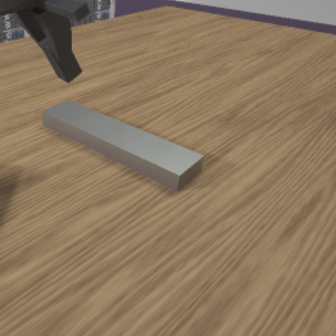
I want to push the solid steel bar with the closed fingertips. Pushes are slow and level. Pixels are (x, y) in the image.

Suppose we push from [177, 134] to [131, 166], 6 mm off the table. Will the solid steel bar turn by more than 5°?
Yes.
